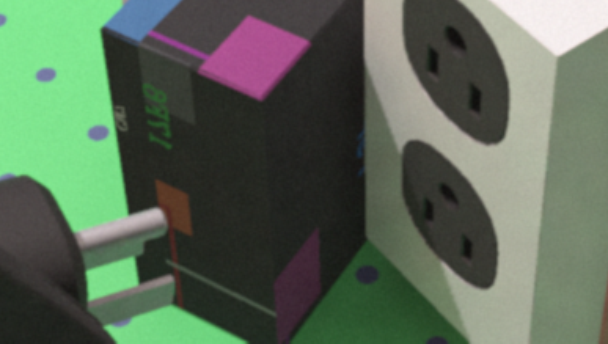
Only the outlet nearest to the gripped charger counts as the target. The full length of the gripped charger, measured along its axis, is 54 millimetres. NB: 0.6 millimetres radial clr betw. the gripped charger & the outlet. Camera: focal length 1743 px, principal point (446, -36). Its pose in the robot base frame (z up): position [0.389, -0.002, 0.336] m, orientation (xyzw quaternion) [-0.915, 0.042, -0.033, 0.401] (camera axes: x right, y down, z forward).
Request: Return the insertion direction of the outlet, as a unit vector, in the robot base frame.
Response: [0.83, 0.55, 0.00]
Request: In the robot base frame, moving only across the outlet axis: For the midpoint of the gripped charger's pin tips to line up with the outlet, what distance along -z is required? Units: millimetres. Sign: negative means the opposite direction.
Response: -3.8
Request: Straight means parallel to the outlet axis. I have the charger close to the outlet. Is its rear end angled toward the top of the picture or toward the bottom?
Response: Top
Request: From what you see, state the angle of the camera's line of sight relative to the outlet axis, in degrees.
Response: 63
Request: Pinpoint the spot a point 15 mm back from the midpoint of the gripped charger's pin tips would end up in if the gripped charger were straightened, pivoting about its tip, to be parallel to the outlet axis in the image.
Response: (84, 287)
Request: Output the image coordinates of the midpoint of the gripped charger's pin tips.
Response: (160, 244)
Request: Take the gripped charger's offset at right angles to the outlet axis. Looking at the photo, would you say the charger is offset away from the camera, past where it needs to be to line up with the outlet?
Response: Yes
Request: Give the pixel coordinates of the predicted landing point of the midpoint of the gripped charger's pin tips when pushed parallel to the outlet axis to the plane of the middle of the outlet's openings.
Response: (451, 75)
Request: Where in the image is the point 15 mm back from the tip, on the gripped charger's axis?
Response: (78, 268)
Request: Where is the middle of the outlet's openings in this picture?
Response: (454, 63)
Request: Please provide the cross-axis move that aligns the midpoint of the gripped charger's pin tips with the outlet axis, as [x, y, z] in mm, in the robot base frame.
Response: [0.3, -0.4, 3.8]
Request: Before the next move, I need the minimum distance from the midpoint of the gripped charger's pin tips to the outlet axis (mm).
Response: 3.8
